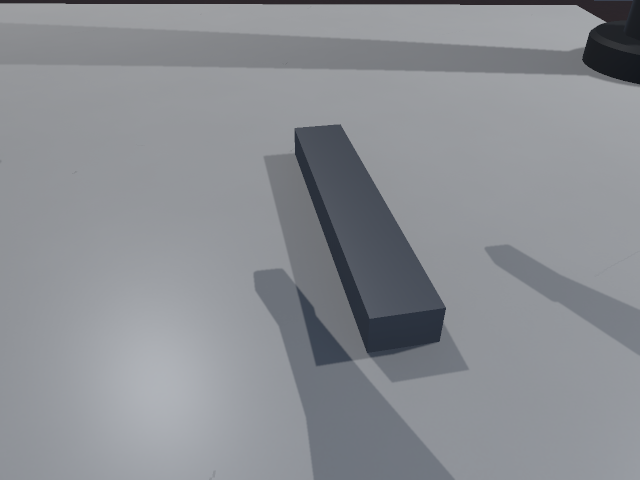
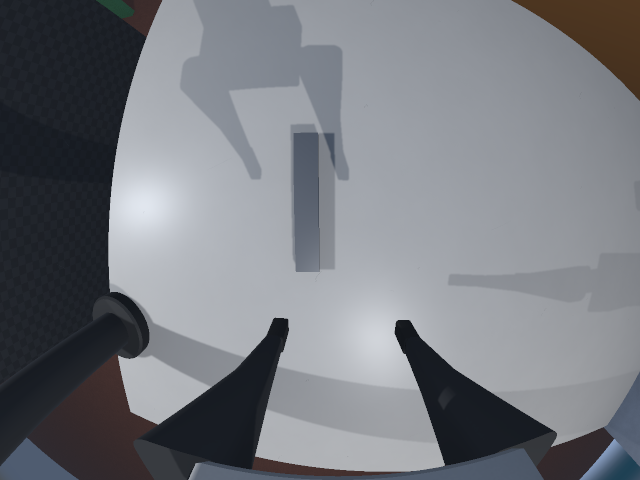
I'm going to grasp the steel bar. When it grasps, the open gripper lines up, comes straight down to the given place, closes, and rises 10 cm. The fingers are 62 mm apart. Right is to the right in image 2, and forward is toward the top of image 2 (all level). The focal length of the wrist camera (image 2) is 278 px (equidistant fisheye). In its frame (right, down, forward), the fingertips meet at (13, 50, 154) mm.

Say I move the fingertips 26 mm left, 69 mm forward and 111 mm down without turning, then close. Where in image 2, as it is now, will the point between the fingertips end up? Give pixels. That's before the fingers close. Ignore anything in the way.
(308, 199)

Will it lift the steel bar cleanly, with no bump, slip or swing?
Yes.

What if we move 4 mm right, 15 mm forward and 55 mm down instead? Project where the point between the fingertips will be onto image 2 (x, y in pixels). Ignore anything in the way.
(344, 274)

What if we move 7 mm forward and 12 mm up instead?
(343, 326)

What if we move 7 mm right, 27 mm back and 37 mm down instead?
(348, 336)

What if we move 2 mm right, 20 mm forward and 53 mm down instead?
(342, 268)

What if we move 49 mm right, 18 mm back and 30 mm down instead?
(407, 328)

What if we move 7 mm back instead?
(342, 337)

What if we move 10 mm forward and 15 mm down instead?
(341, 302)

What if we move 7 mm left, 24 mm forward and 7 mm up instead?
(330, 293)
